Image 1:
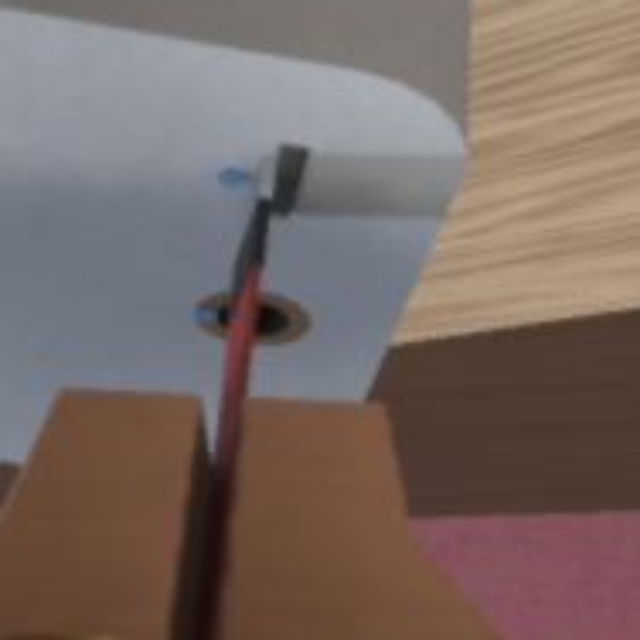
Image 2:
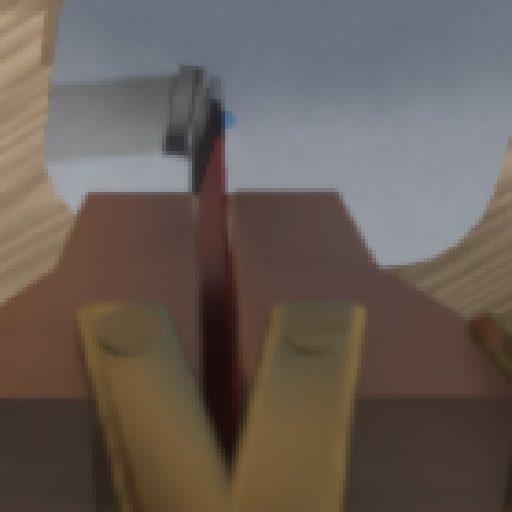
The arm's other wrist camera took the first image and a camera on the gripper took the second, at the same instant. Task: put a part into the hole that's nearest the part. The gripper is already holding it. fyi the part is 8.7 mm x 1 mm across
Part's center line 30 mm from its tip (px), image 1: (214, 558)
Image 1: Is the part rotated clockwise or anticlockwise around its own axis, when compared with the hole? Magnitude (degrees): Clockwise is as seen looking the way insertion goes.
Clockwise, 5°
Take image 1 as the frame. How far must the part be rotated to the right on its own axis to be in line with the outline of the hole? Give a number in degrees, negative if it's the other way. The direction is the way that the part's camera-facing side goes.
-5
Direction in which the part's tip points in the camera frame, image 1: [0.01, -0.82, 0.57]
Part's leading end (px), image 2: (204, 114)
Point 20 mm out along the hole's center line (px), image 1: (260, 424)
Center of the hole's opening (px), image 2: (181, 113)
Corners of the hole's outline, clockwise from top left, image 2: (179, 67), (201, 70), (184, 158), (163, 155)
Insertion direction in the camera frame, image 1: [0.02, -0.86, 0.51]
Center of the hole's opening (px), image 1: (286, 184)
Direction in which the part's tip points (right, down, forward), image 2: [0.02, -0.53, 0.85]
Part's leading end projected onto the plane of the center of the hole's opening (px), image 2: (204, 111)
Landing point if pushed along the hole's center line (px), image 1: (258, 183)
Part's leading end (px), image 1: (257, 189)
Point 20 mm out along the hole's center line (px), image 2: (188, 231)
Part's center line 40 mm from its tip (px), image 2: (220, 422)
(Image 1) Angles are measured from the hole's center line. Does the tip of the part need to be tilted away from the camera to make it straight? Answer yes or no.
no
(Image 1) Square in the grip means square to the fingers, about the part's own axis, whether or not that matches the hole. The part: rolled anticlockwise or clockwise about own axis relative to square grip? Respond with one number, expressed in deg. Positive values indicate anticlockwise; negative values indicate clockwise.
-15
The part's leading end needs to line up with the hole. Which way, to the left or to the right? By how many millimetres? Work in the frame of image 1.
Right, 2.1 mm
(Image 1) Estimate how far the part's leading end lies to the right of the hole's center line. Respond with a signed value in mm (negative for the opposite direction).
-2.1
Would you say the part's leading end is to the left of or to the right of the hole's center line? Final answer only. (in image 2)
Right
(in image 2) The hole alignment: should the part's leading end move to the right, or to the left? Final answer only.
Left
